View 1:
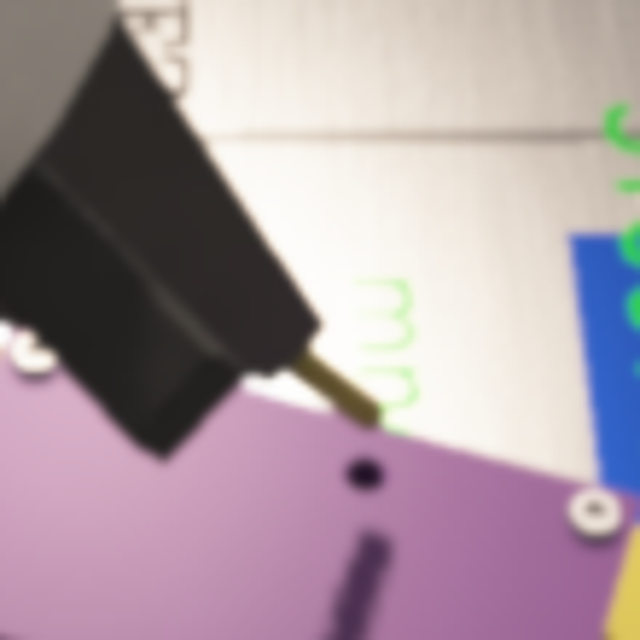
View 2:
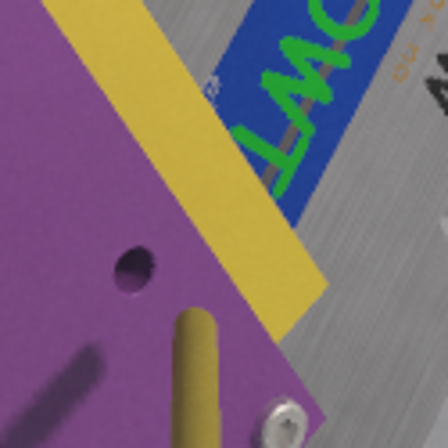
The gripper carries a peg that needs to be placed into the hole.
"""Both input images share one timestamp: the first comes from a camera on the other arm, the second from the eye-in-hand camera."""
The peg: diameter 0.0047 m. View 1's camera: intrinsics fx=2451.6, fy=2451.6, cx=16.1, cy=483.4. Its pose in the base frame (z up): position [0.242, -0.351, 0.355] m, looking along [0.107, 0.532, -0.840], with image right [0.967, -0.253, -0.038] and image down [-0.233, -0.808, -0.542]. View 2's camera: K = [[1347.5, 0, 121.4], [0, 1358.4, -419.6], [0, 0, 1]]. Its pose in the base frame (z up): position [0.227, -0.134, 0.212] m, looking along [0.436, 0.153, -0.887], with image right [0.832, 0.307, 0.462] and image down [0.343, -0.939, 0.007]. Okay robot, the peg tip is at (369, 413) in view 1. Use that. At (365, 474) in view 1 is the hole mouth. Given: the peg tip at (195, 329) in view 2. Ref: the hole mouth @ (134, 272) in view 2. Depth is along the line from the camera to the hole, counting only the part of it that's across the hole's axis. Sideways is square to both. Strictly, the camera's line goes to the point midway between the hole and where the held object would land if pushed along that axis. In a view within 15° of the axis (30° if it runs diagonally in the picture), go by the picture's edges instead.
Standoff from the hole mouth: 14.4 mm
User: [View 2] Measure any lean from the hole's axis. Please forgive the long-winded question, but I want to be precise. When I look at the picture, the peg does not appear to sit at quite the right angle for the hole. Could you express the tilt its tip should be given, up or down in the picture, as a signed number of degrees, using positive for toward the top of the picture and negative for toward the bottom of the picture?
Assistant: -22°
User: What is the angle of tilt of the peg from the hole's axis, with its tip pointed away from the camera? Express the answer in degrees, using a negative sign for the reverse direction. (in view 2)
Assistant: 21
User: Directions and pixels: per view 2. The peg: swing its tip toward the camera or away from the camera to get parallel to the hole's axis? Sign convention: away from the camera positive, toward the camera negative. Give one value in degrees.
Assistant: -21
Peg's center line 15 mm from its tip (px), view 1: (331, 385)
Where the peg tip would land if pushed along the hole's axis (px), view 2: (132, 267)
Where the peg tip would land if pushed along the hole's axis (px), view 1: (361, 473)
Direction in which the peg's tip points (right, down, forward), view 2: [0.05, -0.02, 1.00]
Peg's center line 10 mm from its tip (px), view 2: (195, 386)
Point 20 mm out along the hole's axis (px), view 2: (225, 361)
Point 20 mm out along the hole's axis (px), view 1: (378, 390)
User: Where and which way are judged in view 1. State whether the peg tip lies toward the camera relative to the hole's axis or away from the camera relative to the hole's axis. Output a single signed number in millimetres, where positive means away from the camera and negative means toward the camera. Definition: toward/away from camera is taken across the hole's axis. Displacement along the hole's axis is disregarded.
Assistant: 0.1
